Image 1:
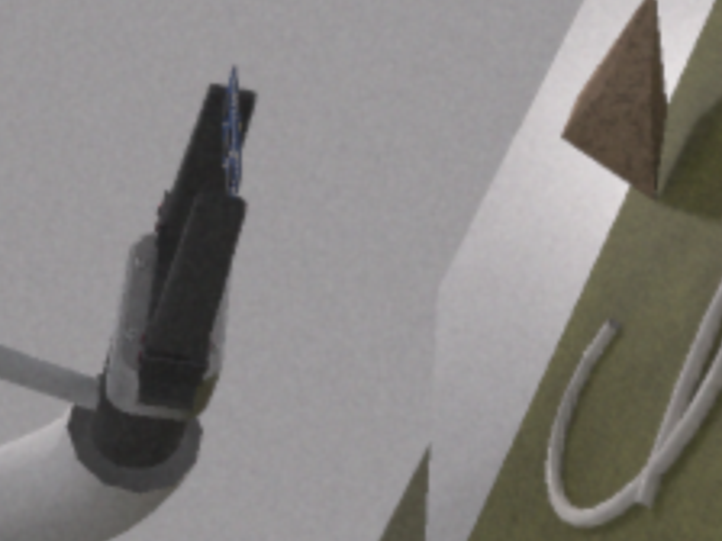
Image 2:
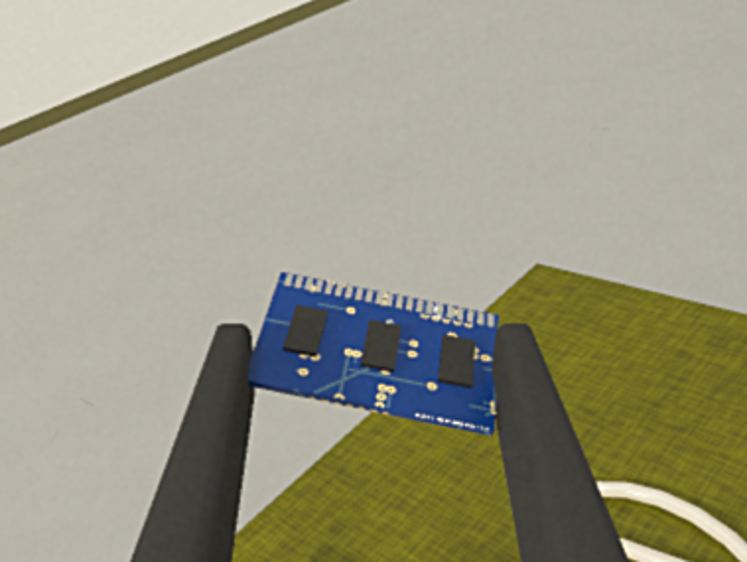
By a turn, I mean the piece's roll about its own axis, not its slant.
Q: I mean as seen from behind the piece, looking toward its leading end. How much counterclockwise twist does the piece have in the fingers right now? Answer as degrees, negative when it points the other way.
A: -7.8

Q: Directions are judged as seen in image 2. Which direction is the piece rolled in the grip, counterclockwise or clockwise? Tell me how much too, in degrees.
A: Clockwise, 7.8 degrees
